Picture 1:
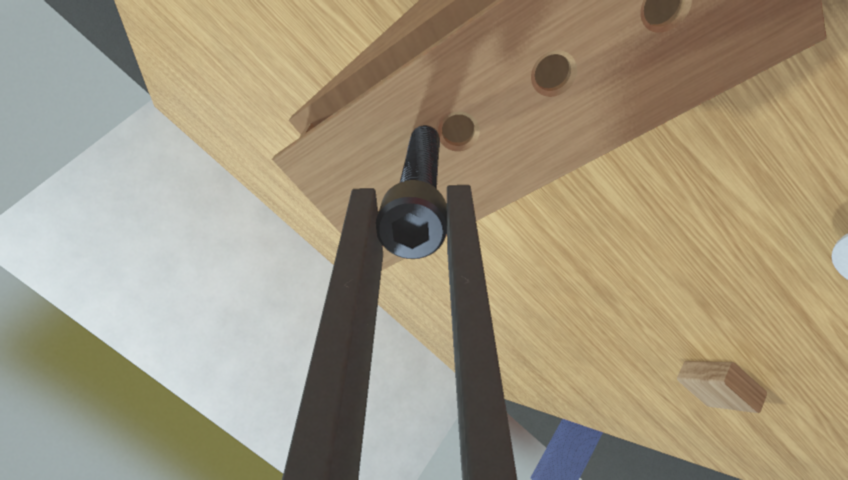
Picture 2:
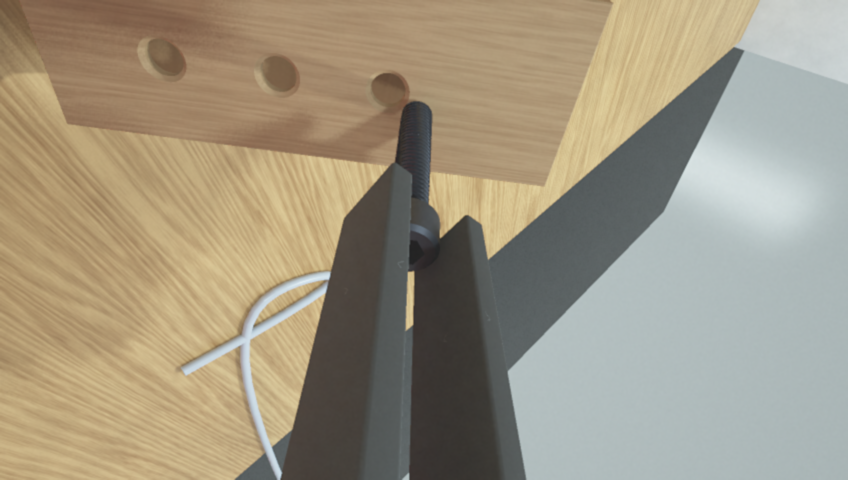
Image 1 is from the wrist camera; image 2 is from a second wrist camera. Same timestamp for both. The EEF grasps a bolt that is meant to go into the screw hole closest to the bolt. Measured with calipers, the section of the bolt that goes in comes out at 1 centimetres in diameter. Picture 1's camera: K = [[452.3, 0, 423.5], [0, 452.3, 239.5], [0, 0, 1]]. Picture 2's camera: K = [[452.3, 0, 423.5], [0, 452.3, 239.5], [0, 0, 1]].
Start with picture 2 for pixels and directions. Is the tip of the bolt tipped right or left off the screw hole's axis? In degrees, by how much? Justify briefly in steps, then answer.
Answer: Tip at (417, 114)
30 mm back along its center line: (411, 170)
If it were straight, that would be at (414, 163)
The difference has a component of 1.3 px left
At about 3.76 px/mm, that's 1.3 / 3.76 = 0.3 mm
Its tail end leans asin(0.3 / 30) = 1° that way, so its tip points right
Final answer: 1° right
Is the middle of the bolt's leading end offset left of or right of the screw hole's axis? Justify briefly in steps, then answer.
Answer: Tip at (417, 114), screw hole at (387, 92)
Gap along the axis ≈ 2.6 mm
Pushed straight in, it lands at (417, 111)
Its miss has a component of 31.5 px right
Scale that way ≈ 3.18 px/mm
Offset = 31.5 / 3.18 = 9.9 mm
Final answer: right
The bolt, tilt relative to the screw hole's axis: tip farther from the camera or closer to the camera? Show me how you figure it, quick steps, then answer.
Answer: If it were straight, the bolt would be seen about 24° from end-on
It's seen about 29° from end-on
Its tail end leans 29 - 24 = 5° farther from the camera, so its tip points closer to the camera
Final answer: closer
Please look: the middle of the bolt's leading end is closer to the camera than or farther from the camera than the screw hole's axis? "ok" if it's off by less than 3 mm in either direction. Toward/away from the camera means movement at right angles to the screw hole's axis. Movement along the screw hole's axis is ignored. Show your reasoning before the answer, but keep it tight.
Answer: Picture 2: tip at (417, 114), screw hole at (387, 92)
Picture 1: tip at (425, 139), screw hole at (458, 132)
Let g be the gap along the axis, d the offset away from picture 2's camera, and s the offset to the right in picture 2
s ≈ 9.9 mm
In picture 2 it looks 4.6 mm out along the axis: 0.38 g + 0.92 d - 0.08 s = 4.6
In picture 1 it looks 0.8 mm out along the axis: 0.38 g - 0.84 d + 0.39 s = 0.8
Solving: g = 2.6 mm, d = 4.8 mm
Final answer: farther
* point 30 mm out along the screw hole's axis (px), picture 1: (463, 174)
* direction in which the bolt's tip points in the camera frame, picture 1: [0.05, -0.52, 0.85]
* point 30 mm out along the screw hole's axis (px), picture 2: (379, 137)
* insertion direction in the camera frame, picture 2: [0.01, -0.64, 0.77]
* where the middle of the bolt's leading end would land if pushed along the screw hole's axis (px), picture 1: (425, 136)
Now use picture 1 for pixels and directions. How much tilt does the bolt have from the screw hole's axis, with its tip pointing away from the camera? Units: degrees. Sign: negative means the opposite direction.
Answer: 4
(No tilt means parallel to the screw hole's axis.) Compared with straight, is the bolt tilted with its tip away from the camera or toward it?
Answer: It's tilted with its tip away from the camera.
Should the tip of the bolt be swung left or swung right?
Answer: It should be swung left.
